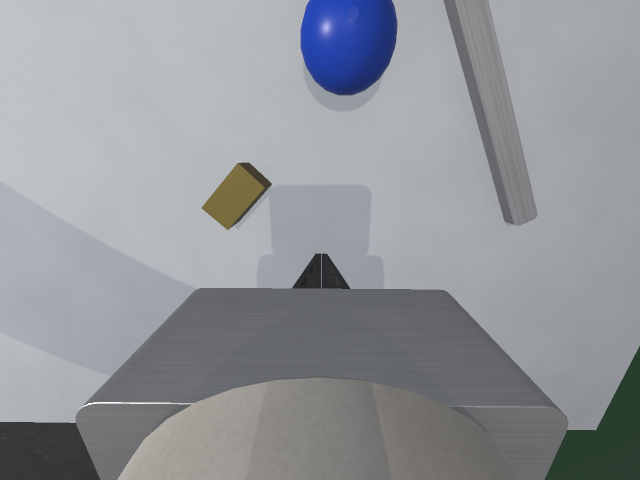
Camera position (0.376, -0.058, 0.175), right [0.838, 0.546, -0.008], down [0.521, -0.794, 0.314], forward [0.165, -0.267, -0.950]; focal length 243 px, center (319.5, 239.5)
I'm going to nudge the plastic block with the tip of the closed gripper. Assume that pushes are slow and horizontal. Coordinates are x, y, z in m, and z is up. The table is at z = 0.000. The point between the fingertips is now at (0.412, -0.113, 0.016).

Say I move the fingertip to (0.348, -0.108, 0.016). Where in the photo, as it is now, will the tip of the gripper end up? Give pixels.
(243, 202)

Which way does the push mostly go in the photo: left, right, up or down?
left

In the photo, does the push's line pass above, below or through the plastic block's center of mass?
Through it

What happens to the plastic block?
It slides along with almost no turn.
